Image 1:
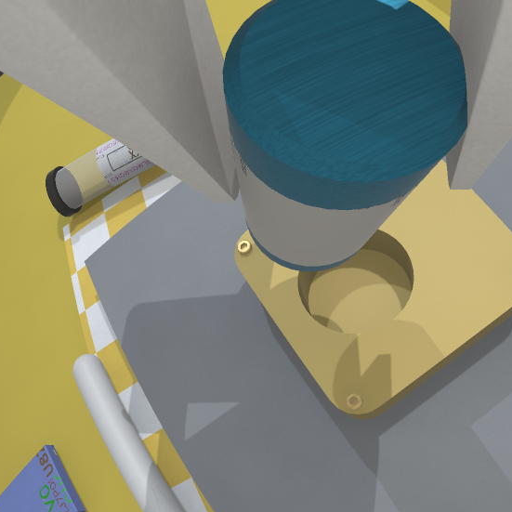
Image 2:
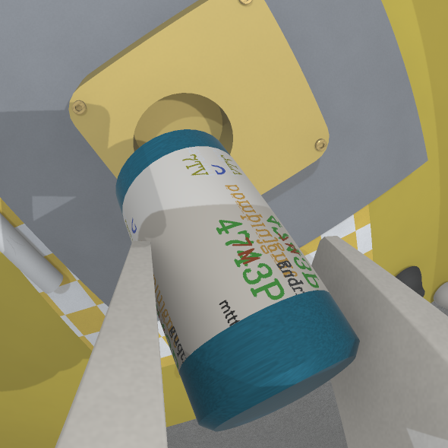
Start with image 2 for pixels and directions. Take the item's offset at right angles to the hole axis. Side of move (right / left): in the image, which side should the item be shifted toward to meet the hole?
Right

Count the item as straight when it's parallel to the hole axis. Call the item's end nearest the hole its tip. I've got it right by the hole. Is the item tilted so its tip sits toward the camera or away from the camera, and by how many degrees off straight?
Tip toward the camera, 17°

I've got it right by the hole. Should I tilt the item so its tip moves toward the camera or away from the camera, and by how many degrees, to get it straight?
Tip away from the camera, 17°

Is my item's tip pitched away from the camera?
No.

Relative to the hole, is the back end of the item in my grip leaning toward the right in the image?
Yes

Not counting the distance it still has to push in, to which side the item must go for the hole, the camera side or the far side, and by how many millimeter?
To the far side, 6 mm.

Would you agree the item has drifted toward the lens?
Yes

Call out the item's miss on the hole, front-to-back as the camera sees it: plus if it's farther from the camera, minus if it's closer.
-6 mm
